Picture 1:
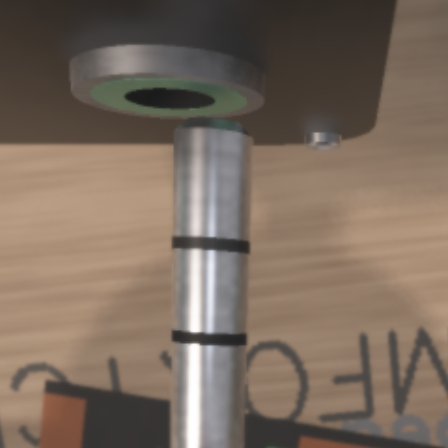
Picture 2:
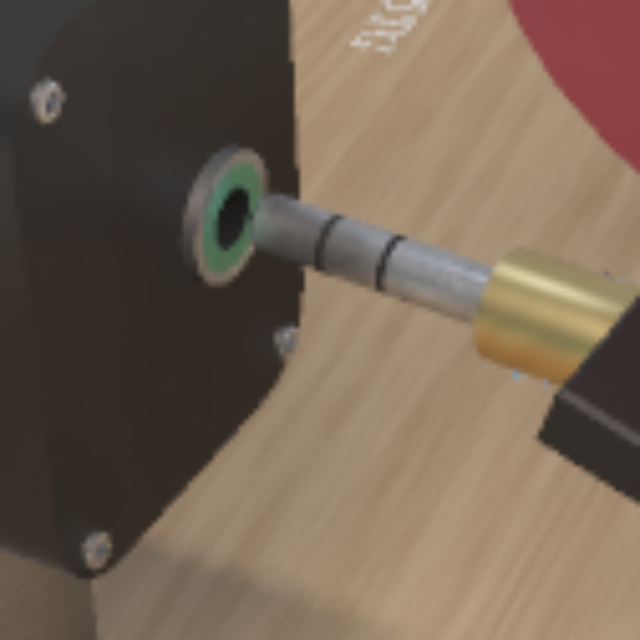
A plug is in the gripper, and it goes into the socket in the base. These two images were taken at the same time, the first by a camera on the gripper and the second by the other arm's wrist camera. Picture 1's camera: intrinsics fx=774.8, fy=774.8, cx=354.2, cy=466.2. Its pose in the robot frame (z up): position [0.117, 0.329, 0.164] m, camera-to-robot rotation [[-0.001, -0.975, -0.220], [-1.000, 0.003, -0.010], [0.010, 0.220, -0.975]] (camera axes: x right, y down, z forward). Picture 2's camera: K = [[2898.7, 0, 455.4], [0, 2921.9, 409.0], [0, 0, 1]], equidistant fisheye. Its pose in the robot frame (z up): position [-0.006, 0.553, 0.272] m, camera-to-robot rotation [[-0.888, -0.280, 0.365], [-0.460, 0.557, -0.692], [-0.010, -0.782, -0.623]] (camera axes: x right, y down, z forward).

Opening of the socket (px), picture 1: [170, 98]
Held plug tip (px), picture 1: [213, 123]
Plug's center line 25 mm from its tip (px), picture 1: [208, 428]
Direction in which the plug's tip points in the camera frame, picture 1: [0.06, -0.97, -0.22]
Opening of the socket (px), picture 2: [232, 218]
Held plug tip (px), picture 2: [259, 218]
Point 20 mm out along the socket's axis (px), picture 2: [399, 267]
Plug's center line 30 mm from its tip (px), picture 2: [504, 303]
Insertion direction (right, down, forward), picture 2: [-0.89, -0.28, 0.37]
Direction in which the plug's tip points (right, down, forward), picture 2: [-0.86, -0.31, 0.41]
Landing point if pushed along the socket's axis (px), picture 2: [247, 215]
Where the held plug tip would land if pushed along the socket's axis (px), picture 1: [213, 103]

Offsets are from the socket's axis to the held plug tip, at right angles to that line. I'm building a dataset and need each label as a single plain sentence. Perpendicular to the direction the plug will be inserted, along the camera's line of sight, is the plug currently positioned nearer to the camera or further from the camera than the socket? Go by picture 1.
It is positioned further from the camera.

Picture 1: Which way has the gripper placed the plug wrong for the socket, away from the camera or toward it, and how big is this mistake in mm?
Away from the camera, 1.0 mm.

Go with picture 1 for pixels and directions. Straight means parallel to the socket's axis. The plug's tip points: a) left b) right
b

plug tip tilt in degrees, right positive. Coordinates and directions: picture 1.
3
